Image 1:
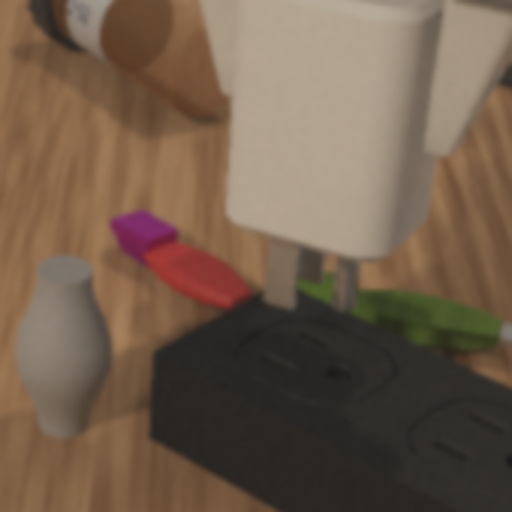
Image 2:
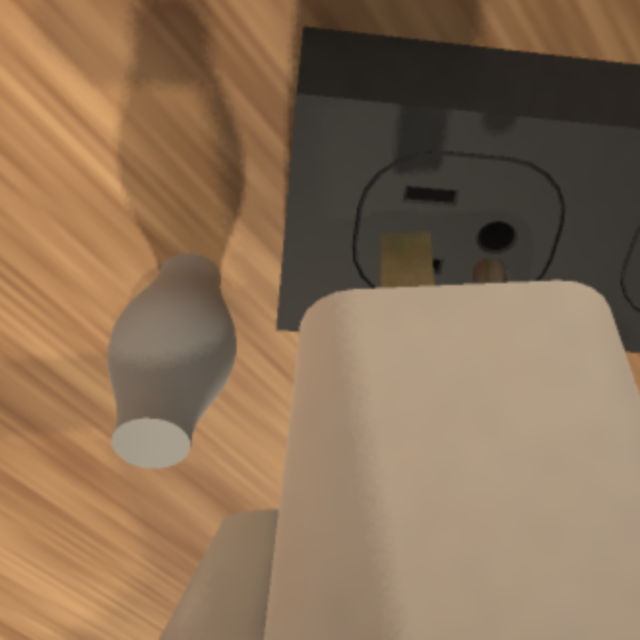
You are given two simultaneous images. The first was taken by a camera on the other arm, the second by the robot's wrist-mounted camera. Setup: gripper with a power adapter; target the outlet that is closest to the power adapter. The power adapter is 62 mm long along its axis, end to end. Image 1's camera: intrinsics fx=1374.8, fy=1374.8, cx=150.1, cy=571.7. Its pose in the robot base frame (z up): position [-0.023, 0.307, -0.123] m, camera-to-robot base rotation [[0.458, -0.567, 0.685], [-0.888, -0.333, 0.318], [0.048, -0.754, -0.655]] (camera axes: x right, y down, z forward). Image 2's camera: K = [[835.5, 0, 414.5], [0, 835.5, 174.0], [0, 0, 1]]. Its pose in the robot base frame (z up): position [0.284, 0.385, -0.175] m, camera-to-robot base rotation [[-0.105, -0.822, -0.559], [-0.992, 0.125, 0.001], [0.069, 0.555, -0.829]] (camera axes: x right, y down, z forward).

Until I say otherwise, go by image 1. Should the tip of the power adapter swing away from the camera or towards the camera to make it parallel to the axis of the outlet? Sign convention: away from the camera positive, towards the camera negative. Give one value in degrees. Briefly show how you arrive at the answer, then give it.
Tip at x=316, y=299
50 mm back along its center line: x=345, y=45
If it were straight, that would be at x=353, y=48
The difference has a component of 2.3 px away from the camera
At about 2.04 px/mm, that's 2.3 / 2.04 = 1.1 mm
Its tail end leans asin(1.1 / 50) = 1° that way, so its tip points towards the camera
Answer: +1

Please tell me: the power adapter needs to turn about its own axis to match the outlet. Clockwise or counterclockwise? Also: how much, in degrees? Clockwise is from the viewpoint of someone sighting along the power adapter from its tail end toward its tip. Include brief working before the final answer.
Across its tip, its midline runs from x=280, y=288 to x=354, y=311
Matched to the outlet, that would run from x=284, y=286 to x=350, y=314
So it's rolled about 10° counterclockwise
Answer: Clockwise, 10°

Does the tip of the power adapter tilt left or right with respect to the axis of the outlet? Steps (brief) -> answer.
Tip at x=316, y=299
50 mm back along its center line: x=345, y=45
If it were straight, that would be at x=353, y=48
The difference has a component of 8.2 px left
At about 5.71 px/mm, that's 8.2 / 5.71 = 1.4 mm
Its tail end leans asin(1.4 / 50) = 2° that way, so its tip points right
Answer: Right

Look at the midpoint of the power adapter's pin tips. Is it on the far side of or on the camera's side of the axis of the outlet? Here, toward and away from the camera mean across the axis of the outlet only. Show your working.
Image 1: tip at x=316, y=299, outlet at x=316, y=360
Image 2: tip at x=445, y=271, outlet at x=458, y=234
Let g be the gap along the axis, d the offset away from image 1's camera, and s the offset to the right in image 1
s ≈ -1.6 mm
In image 1 it looks 11.8 mm out along the axis: 0.85 g + 0.52 d = 11.8
In image 2 it looks 4.5 mm out along the axis: 0.62 g - 0.76 d - 0.19 s = 4.5
Solving: g = 11.5 mm, d = 3.9 mm
Answer: Far side
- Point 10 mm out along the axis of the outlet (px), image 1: x=322, y=317
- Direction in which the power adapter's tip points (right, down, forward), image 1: [-0.02, 0.77, 0.64]
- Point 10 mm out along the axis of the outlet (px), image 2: x=466, y=279
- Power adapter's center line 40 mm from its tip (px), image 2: x=473, y=548
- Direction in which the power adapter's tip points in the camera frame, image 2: [-0.03, -0.55, 0.84]
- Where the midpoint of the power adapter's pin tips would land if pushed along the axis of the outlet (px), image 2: x=437, y=219
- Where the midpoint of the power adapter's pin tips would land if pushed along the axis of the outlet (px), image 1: x=309, y=349
